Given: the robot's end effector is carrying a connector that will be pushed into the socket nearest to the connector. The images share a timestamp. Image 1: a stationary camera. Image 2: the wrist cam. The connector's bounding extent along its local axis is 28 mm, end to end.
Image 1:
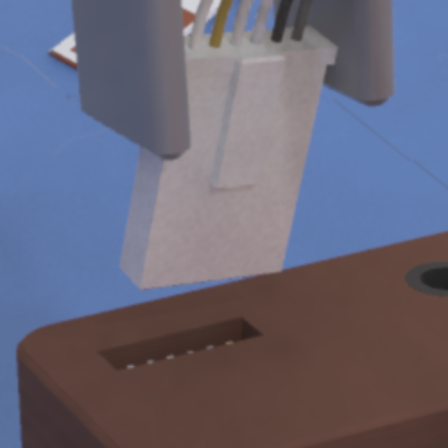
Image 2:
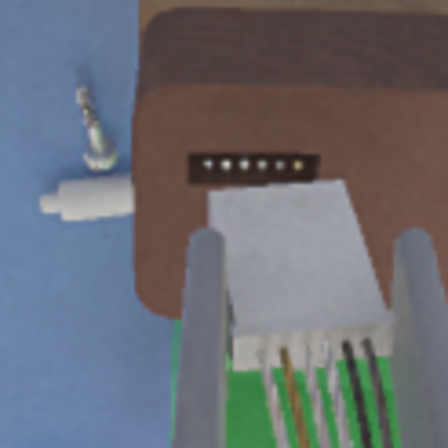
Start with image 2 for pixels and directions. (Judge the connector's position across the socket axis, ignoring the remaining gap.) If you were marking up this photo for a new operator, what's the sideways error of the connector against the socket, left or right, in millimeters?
Right, 3 mm
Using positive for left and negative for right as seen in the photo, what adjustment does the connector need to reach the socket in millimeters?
+3 mm
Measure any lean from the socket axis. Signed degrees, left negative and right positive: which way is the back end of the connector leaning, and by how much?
+6°
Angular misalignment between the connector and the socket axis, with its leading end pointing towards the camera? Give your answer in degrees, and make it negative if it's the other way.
9
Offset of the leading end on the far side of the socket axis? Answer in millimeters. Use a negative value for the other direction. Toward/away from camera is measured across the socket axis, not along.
0
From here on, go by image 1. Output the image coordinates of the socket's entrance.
(180, 343)
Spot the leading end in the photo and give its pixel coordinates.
(200, 271)
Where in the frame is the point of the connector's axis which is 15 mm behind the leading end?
(223, 152)
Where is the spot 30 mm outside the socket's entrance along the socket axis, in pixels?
(175, 93)
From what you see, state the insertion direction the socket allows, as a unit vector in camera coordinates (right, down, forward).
[0.08, 0.90, 0.44]
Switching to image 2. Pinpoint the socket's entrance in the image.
(253, 169)
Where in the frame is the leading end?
(275, 199)
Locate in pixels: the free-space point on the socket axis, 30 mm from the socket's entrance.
(261, 289)
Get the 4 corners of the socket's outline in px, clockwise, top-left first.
(188, 151), (320, 153), (318, 187), (187, 185)
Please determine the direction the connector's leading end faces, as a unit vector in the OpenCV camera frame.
[-0.15, -0.69, 0.70]
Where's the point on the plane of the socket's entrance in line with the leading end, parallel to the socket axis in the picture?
(272, 169)
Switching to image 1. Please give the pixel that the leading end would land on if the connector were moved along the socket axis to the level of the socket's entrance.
(201, 338)
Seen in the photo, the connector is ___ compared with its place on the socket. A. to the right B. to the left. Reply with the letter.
A
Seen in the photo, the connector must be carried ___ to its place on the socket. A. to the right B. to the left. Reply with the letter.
B
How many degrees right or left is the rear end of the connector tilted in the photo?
10° right.
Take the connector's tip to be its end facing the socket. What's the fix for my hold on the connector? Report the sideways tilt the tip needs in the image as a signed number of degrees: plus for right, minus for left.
10°
